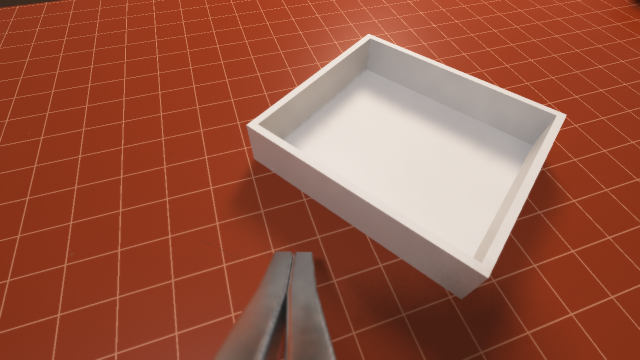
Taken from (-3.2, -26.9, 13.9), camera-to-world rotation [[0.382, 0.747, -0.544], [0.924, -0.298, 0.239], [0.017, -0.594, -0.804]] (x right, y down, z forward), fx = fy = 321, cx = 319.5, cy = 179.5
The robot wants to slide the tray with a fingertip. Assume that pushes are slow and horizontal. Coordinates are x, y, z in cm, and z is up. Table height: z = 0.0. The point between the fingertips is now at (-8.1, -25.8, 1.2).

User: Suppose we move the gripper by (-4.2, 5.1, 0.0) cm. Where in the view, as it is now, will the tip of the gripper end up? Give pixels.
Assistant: (359, 158)

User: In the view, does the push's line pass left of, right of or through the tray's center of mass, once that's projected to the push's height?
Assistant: Left of it

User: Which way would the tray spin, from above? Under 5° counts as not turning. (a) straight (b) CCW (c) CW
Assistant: c

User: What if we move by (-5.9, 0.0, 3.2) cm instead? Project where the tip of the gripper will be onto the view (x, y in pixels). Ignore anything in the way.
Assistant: (243, 115)
